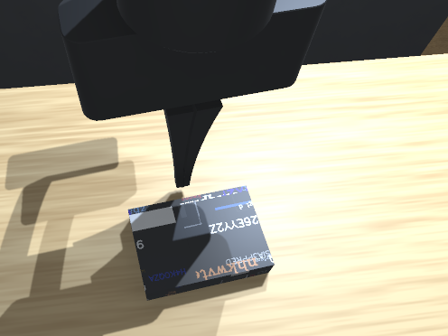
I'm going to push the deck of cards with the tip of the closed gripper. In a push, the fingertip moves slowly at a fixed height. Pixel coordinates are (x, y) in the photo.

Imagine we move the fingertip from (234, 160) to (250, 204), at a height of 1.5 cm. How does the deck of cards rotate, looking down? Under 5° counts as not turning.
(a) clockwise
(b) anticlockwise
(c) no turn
a
